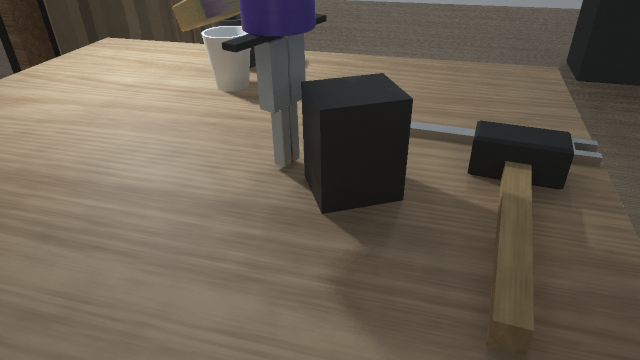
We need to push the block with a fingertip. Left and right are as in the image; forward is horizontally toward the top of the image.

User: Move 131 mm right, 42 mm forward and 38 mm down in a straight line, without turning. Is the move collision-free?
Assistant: No.
